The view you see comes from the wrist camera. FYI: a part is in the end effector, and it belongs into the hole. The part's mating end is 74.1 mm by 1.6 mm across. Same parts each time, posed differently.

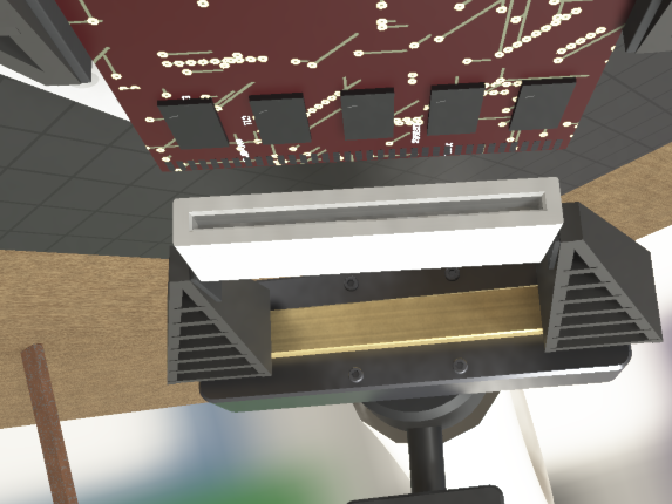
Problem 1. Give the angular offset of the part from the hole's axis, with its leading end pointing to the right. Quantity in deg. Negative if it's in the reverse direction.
0

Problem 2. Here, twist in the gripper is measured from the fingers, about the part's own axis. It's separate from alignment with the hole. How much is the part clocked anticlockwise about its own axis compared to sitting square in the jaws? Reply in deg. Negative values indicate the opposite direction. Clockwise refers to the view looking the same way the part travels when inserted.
0

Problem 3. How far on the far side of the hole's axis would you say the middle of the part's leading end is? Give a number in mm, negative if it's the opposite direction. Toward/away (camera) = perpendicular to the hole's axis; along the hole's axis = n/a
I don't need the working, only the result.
0.0
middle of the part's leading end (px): [364, 156]
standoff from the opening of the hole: 25.3 mm

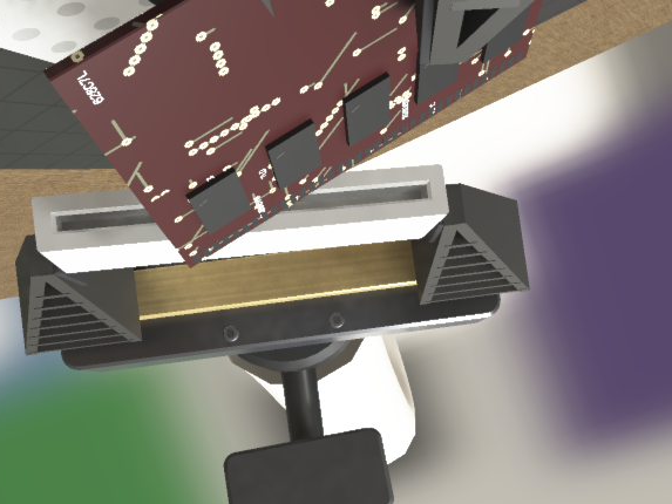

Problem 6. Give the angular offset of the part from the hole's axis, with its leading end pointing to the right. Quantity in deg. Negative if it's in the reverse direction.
12

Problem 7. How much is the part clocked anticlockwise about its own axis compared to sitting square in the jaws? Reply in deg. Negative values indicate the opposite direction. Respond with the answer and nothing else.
31

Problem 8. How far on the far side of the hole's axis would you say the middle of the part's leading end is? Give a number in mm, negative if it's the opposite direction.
9.6
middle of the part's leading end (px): [360, 157]

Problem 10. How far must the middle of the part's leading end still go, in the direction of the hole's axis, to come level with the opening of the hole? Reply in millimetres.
Hard to tell when looking along the axis: roughly 18 to 36 mm. A side view would settle it.

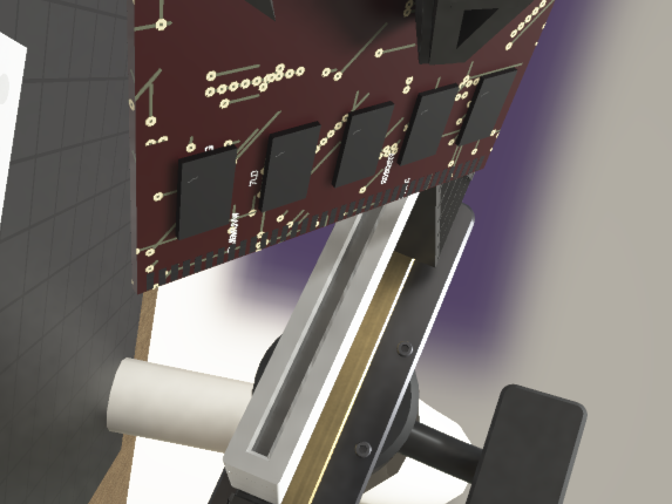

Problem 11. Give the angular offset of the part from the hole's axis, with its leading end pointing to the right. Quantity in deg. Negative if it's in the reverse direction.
-5

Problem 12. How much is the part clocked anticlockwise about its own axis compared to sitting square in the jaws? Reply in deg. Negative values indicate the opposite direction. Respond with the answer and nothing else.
35

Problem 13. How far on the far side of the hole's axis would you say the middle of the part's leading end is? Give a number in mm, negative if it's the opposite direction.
2.1
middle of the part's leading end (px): [332, 220]
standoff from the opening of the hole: 17.3 mm

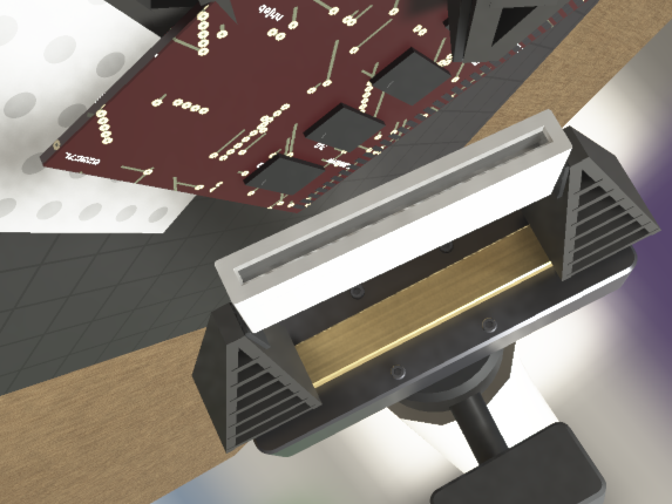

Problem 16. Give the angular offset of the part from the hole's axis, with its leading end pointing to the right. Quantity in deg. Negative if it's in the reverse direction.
26

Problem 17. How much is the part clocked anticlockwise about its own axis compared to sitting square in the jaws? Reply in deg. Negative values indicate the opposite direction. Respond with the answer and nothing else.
25

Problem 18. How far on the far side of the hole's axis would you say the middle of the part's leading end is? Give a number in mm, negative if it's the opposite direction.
5.2
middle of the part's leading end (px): [446, 99]
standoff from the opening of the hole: 34.8 mm

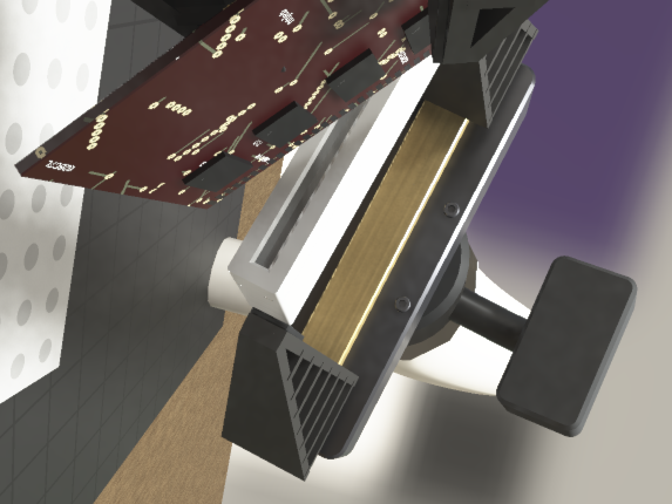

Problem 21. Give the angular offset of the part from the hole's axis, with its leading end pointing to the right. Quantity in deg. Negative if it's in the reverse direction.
10

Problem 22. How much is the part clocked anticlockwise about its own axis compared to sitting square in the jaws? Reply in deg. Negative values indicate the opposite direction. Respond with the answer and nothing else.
29

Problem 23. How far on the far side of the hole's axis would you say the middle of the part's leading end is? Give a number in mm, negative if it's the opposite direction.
-5.5
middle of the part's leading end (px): [365, 95]
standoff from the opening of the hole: 13.1 mm

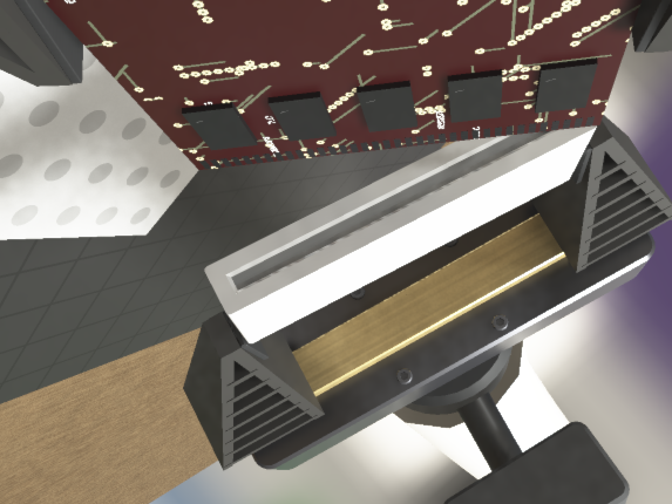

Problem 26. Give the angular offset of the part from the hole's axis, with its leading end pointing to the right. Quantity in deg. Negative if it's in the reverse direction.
7

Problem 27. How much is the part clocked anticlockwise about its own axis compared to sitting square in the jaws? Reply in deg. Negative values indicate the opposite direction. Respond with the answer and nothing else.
0

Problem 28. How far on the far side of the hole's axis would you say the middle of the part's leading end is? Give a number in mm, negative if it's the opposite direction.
4.2
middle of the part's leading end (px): [393, 144]
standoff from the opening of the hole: 13.1 mm

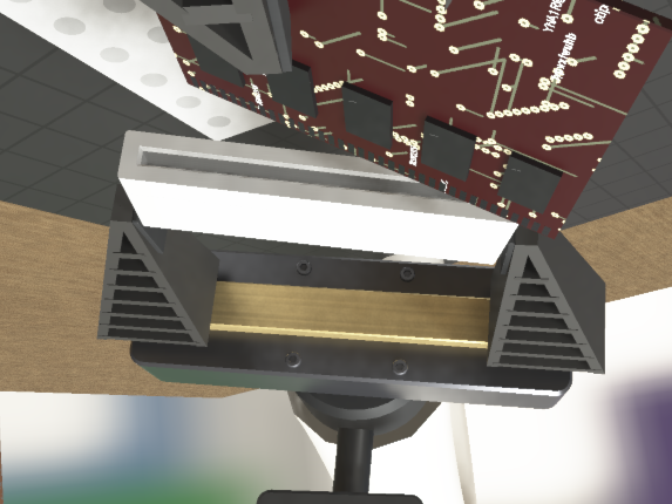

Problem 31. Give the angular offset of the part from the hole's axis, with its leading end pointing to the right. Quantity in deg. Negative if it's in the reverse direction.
5

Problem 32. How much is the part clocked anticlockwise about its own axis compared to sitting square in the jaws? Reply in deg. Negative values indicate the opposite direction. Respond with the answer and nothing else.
-28

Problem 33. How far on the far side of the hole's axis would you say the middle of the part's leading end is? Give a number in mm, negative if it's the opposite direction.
-4.9
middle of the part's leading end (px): [368, 156]
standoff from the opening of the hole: 19.4 mm

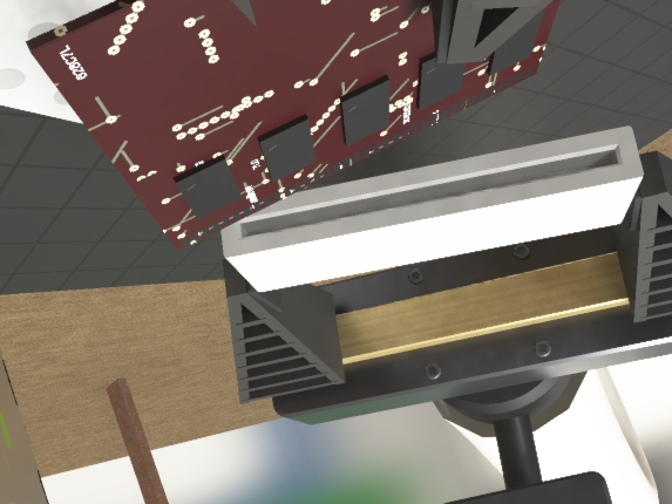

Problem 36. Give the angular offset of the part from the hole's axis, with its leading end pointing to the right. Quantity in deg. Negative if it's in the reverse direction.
-7

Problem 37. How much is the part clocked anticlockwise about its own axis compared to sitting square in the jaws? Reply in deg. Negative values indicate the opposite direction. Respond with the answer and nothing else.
25

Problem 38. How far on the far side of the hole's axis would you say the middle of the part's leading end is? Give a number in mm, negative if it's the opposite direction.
4.3
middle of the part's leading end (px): [359, 157]
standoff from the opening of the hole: 13.1 mm
